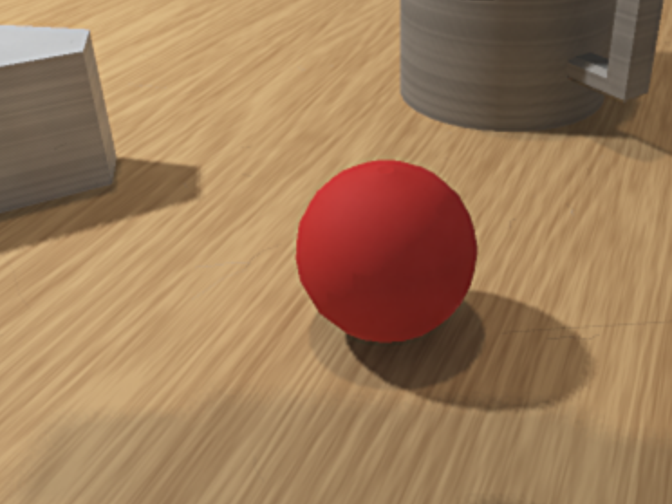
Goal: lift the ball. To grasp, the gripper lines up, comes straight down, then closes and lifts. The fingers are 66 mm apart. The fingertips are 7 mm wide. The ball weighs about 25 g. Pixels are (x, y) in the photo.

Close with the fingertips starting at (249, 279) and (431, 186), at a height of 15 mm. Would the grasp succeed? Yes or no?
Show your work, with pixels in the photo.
Way in: clear.
The fingers overlap it by 17 mm from their tips.
They only catch its edge, so the first finger pushes it aside.
Answer: No
